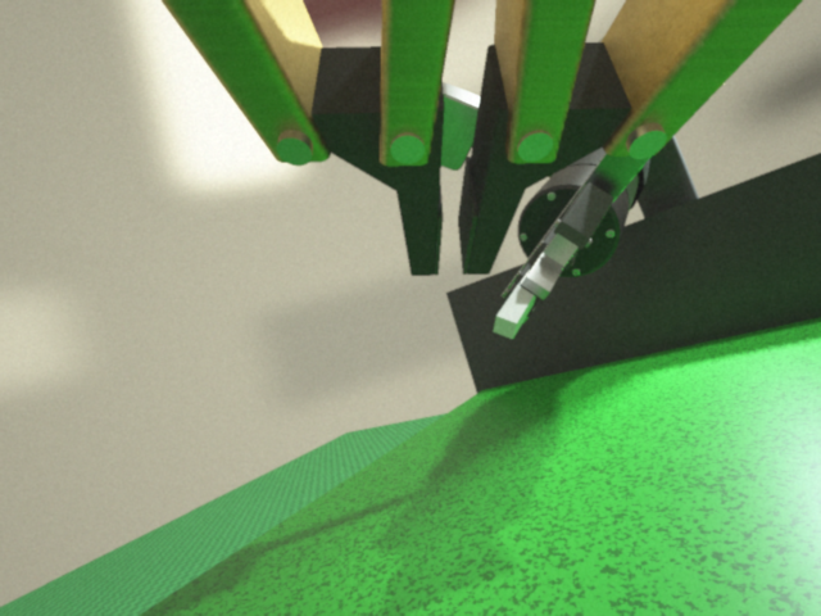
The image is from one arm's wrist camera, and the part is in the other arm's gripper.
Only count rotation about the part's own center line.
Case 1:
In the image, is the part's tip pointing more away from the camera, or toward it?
toward

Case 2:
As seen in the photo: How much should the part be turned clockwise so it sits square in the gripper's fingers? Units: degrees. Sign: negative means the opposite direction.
20

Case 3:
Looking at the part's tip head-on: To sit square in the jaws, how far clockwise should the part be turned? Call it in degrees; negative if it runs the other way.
20

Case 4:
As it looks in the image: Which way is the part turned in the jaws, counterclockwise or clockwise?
counterclockwise

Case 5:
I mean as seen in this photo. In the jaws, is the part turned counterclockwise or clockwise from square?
counterclockwise
